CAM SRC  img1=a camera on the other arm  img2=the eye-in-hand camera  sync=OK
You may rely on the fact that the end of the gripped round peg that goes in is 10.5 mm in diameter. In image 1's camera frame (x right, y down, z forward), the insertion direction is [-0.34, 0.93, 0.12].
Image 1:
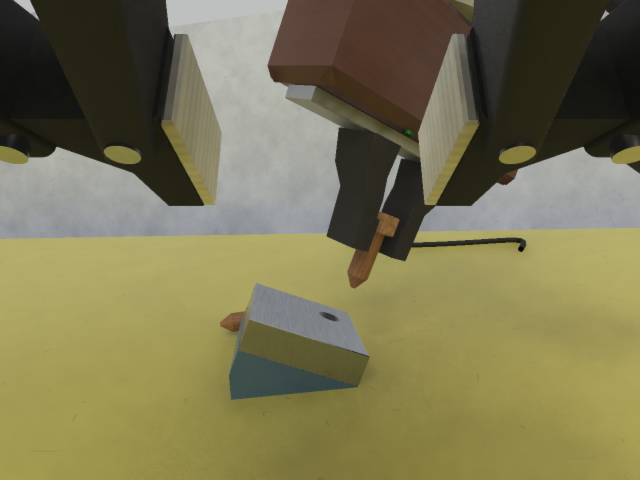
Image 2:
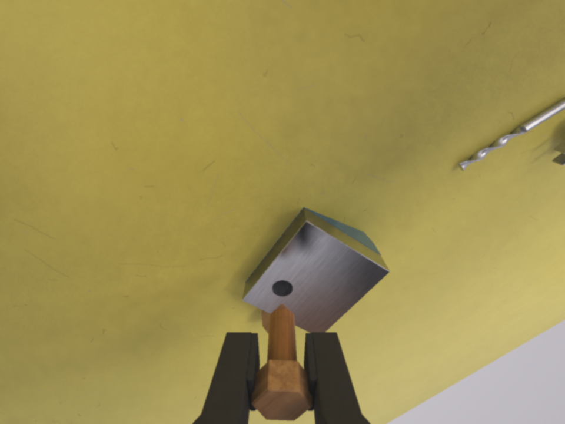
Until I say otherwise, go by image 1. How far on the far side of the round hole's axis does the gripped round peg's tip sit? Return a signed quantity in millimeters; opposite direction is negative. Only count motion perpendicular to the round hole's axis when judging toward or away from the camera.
-5
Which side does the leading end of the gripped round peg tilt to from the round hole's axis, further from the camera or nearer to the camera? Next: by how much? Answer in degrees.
0°
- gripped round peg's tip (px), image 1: (352, 287)
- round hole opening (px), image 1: (329, 316)
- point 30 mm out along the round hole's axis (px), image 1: (350, 260)
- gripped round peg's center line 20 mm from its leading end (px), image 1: (367, 248)
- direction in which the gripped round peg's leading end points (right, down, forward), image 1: [-0.35, 0.93, 0.12]
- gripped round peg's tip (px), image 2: (282, 306)
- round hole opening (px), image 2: (282, 288)
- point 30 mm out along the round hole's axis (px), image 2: (282, 340)
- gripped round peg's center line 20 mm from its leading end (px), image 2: (282, 348)
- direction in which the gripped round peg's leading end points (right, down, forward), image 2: [0.00, -0.42, 0.91]
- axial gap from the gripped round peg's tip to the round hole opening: 19 mm
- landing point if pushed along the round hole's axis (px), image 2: (282, 277)
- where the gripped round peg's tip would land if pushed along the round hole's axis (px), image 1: (339, 323)
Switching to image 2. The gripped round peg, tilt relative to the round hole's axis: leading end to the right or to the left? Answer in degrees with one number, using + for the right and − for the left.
0
